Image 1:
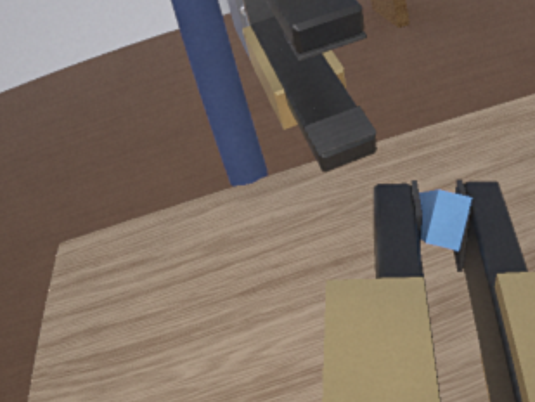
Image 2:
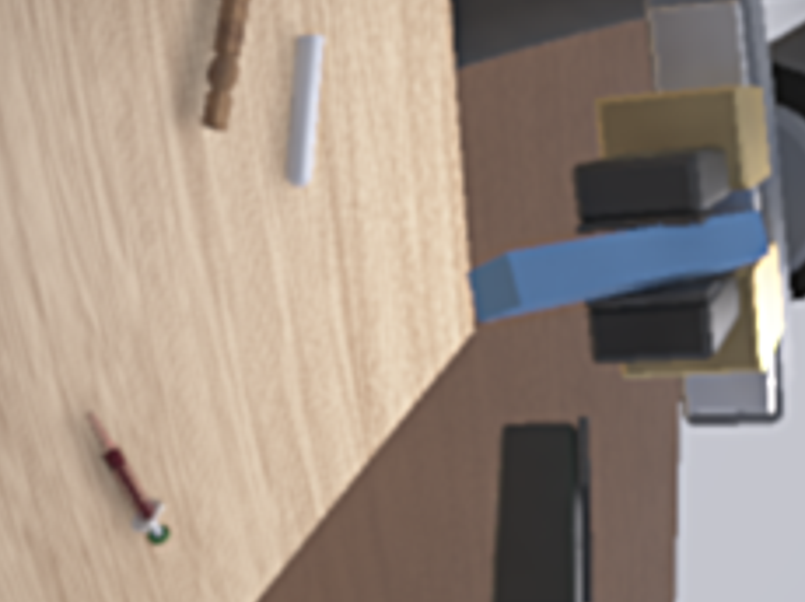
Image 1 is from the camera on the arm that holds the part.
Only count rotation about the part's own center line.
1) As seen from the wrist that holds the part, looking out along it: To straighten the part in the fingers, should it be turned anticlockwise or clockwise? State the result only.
anticlockwise
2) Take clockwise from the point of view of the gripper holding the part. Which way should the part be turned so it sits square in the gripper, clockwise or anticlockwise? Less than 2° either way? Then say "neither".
anticlockwise
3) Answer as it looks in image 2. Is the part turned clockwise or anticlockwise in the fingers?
anticlockwise
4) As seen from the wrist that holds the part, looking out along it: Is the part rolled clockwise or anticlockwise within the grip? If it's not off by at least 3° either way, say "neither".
clockwise
